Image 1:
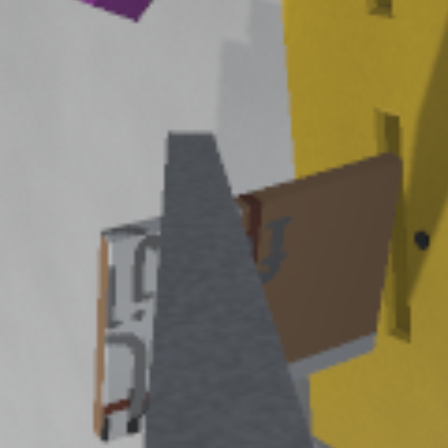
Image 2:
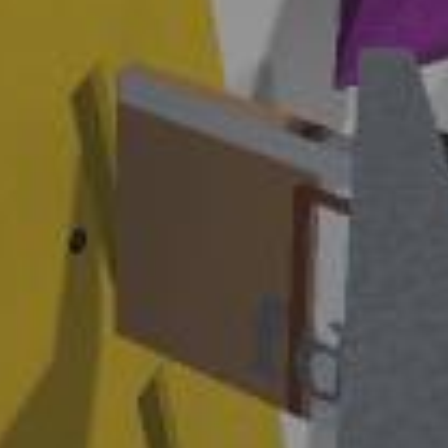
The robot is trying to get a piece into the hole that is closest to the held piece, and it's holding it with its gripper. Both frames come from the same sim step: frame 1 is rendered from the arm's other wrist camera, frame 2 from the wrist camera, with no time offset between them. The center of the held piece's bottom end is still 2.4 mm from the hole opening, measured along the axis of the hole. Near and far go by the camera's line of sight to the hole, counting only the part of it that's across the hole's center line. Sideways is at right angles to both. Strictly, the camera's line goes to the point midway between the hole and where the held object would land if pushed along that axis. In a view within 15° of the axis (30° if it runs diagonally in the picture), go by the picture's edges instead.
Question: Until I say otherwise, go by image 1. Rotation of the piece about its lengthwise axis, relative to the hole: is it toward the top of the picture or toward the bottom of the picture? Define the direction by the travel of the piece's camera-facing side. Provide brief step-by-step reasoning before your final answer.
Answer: Across its leading end, its midline runs from (369, 345) to (397, 155)
Matched to the hole, that would run from (387, 357) to (378, 145)
So it's rolled about 15° toward the bottom of the picture
Answer: Down

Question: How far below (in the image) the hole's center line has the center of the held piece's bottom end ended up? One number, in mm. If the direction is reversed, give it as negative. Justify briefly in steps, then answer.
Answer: Leading end at (383, 254), hole at (393, 228)
Gap along the axis ≈ 2.4 mm
Pushed straight in, it lands at (401, 248)
Its miss has a component of 21.6 px toward the bottom of the picture
Scale that way ≈ 9.43 px/mm
Offset = 21.6 / 9.43 = 2.3 mm
Answer: 2.3

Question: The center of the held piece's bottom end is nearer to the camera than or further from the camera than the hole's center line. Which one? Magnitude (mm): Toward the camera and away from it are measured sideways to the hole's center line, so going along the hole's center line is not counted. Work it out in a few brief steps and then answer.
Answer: Image 1: leading end at (383, 254), hole at (393, 228)
Image 2: leading end at (121, 197), hole at (110, 195)
Let g be the gap along the axis, d the offset away from image 1's camera, and s the offset downward in image 1
s ≈ 2.3 mm
In image 1 it looks 1.9 mm out along the axis: 0.83 g + 0.56 d - 0.01 s = 1.9
In image 2 it looks -0.2 mm across the axis (down is positive): -0.99 d - 0.13 s = -0.2
Solving: g = 2.4 mm, d = -0.1 mm
Answer: Nearer, 0.1 mm

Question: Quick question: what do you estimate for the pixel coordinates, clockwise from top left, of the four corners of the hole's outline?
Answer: (378, 113), (395, 118), (407, 337), (390, 329)

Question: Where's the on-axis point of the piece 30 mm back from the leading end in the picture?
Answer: (120, 337)

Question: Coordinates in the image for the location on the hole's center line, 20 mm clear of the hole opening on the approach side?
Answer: (228, 283)

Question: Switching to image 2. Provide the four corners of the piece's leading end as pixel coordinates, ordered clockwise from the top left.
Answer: (115, 70), (130, 59), (127, 318), (113, 333)

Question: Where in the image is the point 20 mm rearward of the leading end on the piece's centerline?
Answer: (337, 284)

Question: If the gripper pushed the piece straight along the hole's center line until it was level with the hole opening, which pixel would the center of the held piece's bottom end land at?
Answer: (98, 188)
